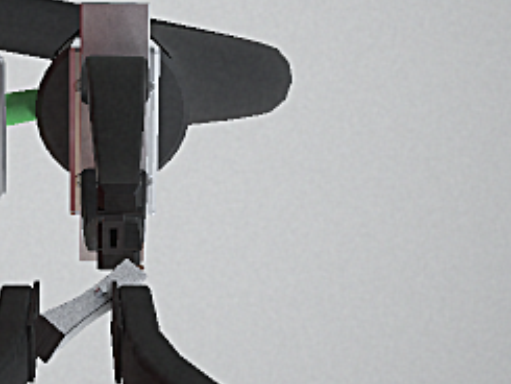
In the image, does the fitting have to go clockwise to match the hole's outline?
No.
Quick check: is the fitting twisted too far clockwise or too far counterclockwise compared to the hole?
clockwise
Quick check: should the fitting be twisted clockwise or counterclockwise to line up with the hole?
counterclockwise
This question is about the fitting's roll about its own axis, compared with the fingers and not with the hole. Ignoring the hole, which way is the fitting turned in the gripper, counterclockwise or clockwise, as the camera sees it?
It's turned clockwise in the gripper.
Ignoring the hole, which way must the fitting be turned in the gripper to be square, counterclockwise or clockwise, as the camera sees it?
It must be turned counterclockwise in the gripper.
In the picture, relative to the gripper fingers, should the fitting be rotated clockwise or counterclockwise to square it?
It should be rotated counterclockwise.
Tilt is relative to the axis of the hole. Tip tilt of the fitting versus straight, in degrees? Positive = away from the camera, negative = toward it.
+4°
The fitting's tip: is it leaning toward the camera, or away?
away
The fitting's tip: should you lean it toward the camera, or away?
toward
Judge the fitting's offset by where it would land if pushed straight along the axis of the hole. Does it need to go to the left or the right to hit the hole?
left
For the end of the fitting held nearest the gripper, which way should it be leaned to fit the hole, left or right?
right
